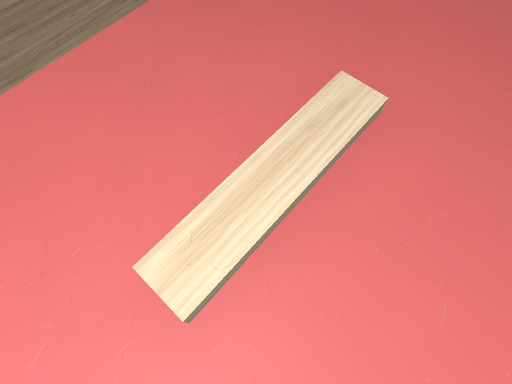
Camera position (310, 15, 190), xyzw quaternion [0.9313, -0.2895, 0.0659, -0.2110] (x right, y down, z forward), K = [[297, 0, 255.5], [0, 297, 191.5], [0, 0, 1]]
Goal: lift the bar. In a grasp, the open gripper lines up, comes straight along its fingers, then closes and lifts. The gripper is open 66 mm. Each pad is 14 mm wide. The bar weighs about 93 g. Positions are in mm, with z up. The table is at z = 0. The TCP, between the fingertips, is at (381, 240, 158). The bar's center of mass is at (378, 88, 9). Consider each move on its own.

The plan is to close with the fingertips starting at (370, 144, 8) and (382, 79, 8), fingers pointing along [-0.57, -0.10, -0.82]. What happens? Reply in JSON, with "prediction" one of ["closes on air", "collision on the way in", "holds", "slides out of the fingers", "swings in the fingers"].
{"prediction": "collision on the way in"}

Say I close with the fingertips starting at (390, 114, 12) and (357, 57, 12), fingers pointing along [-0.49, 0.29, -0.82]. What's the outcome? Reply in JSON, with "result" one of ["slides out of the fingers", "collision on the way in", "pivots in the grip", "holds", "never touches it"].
{"result": "collision on the way in"}

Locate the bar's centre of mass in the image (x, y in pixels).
(277, 177)

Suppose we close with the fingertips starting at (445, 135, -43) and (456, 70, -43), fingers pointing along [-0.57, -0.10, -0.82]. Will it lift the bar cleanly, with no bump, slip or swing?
No

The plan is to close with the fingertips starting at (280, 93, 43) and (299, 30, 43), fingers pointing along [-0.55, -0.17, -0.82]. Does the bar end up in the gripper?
No
